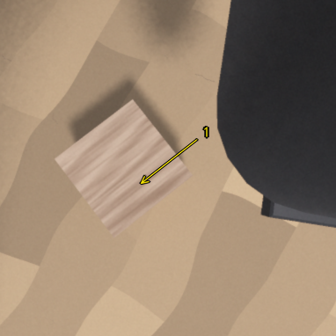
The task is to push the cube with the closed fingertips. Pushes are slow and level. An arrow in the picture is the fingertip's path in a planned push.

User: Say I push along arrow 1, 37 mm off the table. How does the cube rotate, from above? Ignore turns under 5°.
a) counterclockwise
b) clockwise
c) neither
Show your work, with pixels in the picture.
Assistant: The push goes from (196, 139) to (141, 183).
In the picture, it goes mostly left.
The center of mass is at (129, 169).
The push's line passes below the center of mass.
Pushing left, below the center of mass, turns it clockwise.
Answer: b
